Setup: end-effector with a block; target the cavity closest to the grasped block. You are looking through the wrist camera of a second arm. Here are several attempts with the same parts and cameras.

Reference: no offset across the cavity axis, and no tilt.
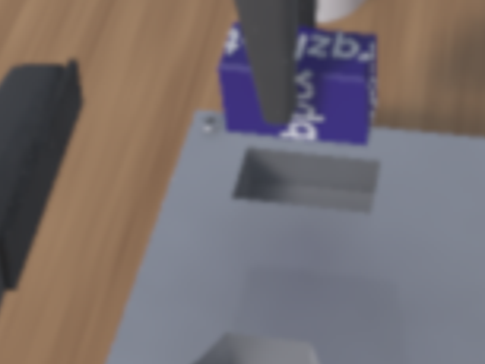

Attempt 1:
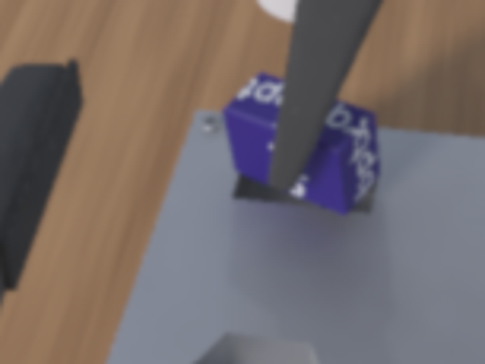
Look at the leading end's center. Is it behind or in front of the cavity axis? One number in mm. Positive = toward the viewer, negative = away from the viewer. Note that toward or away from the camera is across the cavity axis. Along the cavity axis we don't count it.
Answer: 0.0
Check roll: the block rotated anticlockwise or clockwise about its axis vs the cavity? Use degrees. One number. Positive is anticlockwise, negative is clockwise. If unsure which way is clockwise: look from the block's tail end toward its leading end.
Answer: -23
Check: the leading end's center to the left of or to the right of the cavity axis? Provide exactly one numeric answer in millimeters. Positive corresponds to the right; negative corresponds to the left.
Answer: +0.1
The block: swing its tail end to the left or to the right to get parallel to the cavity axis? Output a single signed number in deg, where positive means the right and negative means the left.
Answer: +3

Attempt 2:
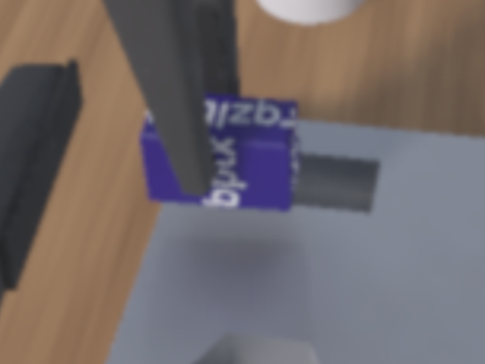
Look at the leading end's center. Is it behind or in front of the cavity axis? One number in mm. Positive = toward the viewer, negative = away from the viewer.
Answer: +7.3
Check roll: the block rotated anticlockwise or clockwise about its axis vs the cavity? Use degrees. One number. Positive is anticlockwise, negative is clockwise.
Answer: +3
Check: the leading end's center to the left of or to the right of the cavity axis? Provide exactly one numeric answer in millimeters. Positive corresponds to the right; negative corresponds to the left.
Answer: -18.8
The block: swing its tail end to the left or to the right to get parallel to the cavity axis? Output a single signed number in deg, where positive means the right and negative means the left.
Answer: -2
